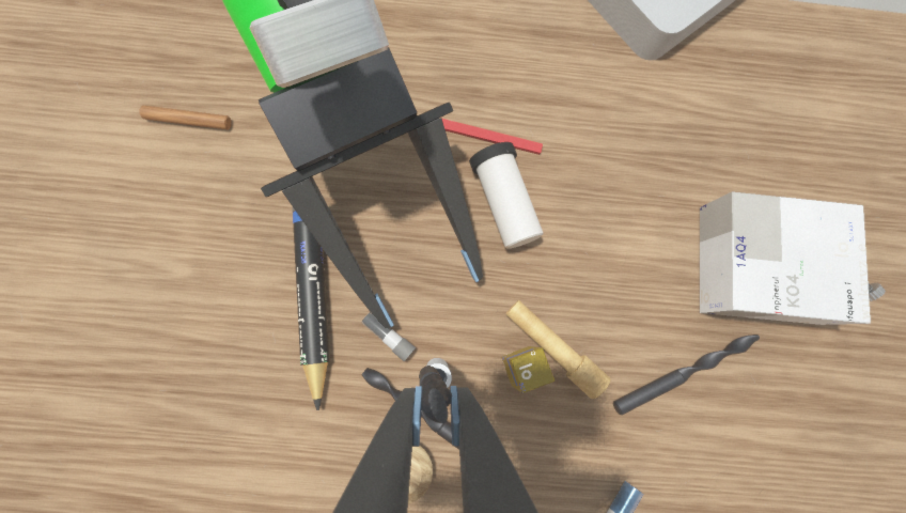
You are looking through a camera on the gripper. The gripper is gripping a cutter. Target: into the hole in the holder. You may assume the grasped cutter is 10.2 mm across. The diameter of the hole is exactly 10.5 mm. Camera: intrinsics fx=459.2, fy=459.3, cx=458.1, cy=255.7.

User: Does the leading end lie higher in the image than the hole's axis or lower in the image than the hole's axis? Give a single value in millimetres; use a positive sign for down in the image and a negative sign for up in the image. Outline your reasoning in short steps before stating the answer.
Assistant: Leading end at (428, 375), hole at (437, 378)
Gap along the axis ≈ 9.4 mm
Pushed straight in, it lands at (429, 373)
Its miss has a component of 4.1 px up in the image
Scale that way ≈ 1.89 px/mm
Offset = 4.1 / 1.89 = 2.2 mm
So: -2.2
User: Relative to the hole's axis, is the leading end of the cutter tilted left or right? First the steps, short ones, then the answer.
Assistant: Leading end at (428, 375)
50 mm back along its center line: (431, 384)
If it were straight, that would be at (426, 385)
The difference has a component of 4.8 px right
At about 2.4 px/mm, that's 4.8 / 2.4 = 2.0 mm
Its back end leans asin(2.0 / 50) = 2° that way, so its leading end points left
So: left
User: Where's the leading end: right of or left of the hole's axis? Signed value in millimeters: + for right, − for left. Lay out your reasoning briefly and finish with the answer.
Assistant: Leading end at (428, 375), hole at (437, 378)
Gap along the axis ≈ 9.4 mm
Pushed straight in, it lands at (429, 373)
Its miss has a component of 8.4 px left
Scale that way ≈ 1.84 px/mm
Offset = 8.4 / 1.84 = 4.6 mm
So: -4.6
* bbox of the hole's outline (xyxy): [427, 368, 446, 387]
